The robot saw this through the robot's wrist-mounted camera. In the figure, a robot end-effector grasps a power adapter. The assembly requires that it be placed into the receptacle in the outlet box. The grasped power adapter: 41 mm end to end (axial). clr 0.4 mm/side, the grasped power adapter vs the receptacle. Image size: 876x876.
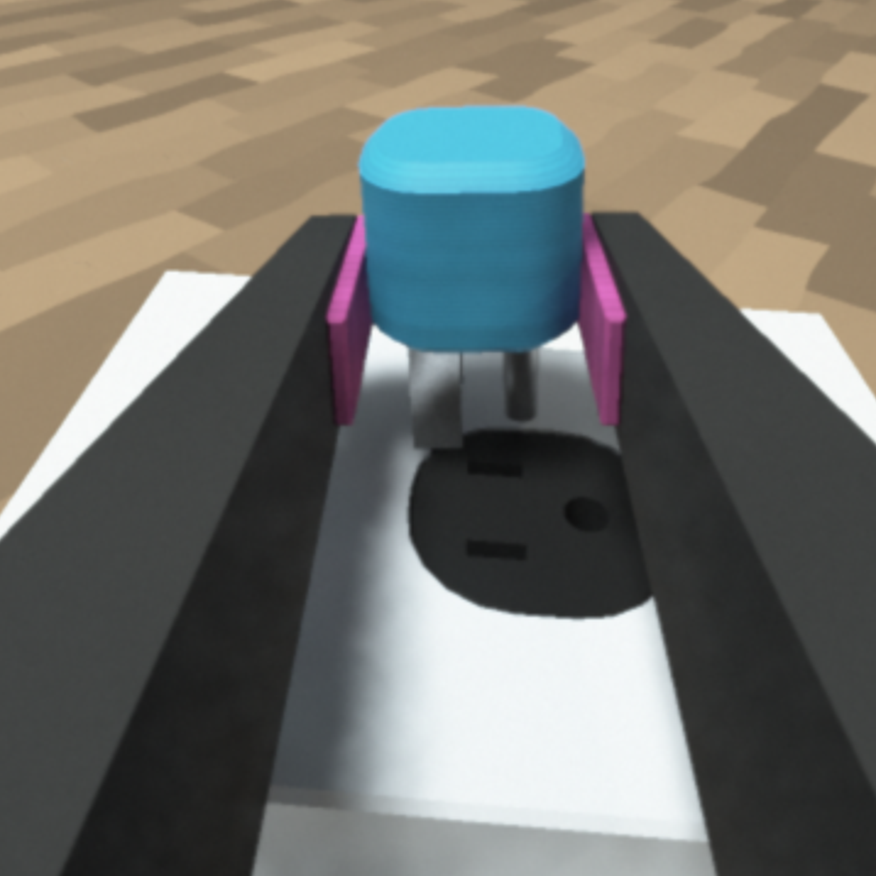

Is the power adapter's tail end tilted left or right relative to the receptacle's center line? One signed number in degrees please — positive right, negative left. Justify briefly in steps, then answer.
Bottom at (477, 413)
30 mm back along its center line: (472, 216)
If it were straight, that would be at (492, 216)
The difference has a component of 19.7 px left
At about 8.16 px/mm, that's 19.7 / 8.16 = 2.4 mm
Its tail end leans asin(2.4 / 30) = 5° that way, so its bottom points right
Final answer: -5
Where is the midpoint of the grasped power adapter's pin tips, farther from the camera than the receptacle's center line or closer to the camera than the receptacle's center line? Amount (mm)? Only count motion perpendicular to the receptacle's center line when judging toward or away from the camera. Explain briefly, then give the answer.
Bottom at (477, 413), receptacle at (538, 510)
Gap along the axis ≈ 2.4 mm
Pushed straight in, it lands at (476, 426)
Its miss has a component of 74.3 px farther from the camera
Scale that way ≈ 5.55 px/mm
Offset = 74.3 / 5.55 = 13.4 mm
Final answer: farther, 13.4 mm
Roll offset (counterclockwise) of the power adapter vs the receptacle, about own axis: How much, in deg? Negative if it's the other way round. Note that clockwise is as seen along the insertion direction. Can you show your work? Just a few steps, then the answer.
Across its bottom, its midline runs from (417, 413) to (538, 412)
Matched to the receptacle, that would run from (417, 412) to (538, 413)
So it's rolled about 1° counterclockwise
Final answer: 1
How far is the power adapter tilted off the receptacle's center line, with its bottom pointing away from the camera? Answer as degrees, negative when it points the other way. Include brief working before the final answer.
Bottom at (477, 413)
30 mm back along its center line: (472, 216)
If it were straight, that would be at (492, 216)
The difference has a component of 1.8 px closer to the camera
At about 3.7 px/mm, that's 1.8 / 3.7 = 0.5 mm
Its tail end leans asin(0.5 / 30) = 1° that way, so its bottom points farther from the camera
Final answer: 1
